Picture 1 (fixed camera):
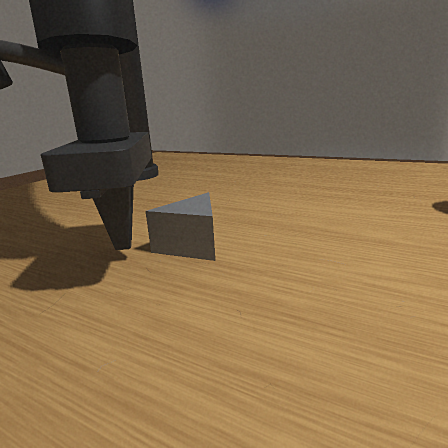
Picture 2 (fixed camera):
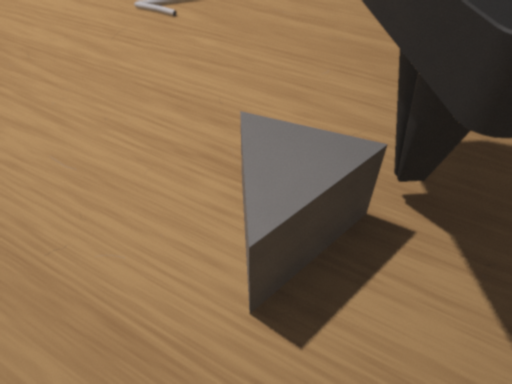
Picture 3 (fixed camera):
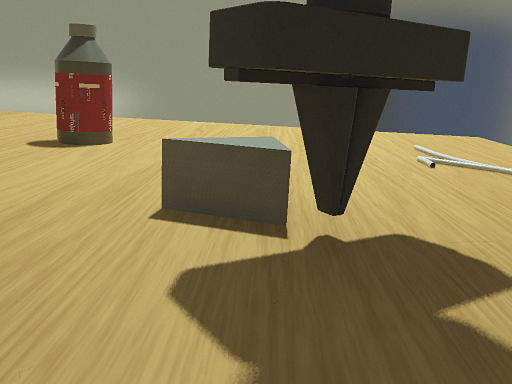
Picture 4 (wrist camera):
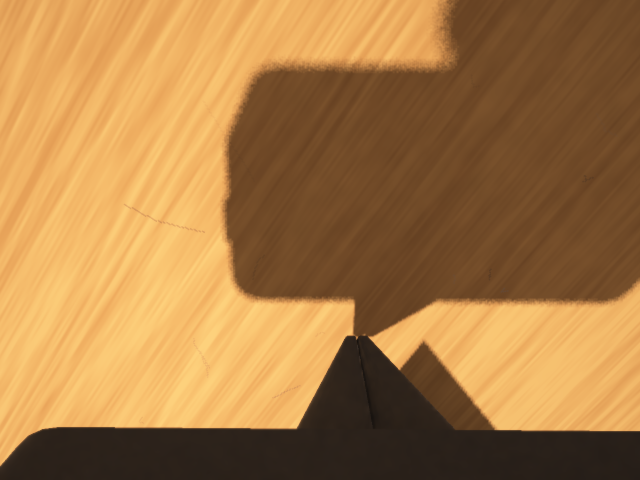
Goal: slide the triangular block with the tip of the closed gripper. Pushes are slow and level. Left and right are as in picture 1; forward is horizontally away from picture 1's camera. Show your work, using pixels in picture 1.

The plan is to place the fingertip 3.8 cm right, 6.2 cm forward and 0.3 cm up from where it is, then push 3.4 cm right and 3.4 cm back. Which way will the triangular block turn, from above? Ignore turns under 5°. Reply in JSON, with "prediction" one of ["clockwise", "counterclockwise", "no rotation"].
Center of mass: (191, 226)
Path: (172, 221) to (199, 231)
Looking along the push, its line passes 0.7 cm left of the center of mass.
Pushing on the left turns it clockwise.
Answer: {"prediction": "clockwise"}
